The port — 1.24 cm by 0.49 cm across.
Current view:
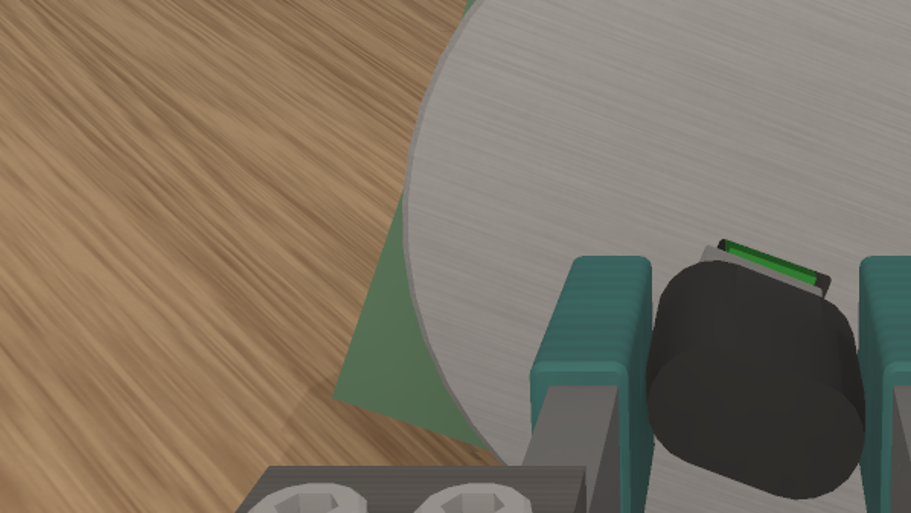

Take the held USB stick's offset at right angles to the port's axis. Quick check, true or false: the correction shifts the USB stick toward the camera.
False
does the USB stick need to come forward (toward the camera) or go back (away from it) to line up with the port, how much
back, 3.0 mm
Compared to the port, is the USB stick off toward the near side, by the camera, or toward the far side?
Toward the near side, 3.0 mm.
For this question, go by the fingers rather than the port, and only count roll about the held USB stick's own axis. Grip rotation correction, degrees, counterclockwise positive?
+22°
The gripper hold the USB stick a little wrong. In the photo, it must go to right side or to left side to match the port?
Right side
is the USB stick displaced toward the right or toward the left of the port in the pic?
toward the left
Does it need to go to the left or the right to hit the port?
right
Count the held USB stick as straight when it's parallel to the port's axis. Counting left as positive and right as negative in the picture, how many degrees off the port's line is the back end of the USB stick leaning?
2°
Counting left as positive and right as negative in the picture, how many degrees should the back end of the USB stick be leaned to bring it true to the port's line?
-2°
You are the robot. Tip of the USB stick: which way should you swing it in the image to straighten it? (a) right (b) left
b
